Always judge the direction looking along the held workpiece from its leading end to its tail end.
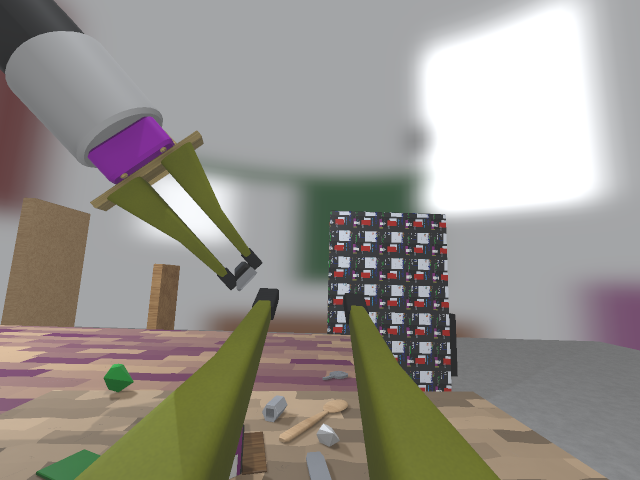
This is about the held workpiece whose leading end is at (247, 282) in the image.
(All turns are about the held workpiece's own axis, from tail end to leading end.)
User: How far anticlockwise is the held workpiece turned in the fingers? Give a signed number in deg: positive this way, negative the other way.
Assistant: 5
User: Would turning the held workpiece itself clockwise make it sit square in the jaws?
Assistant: yes
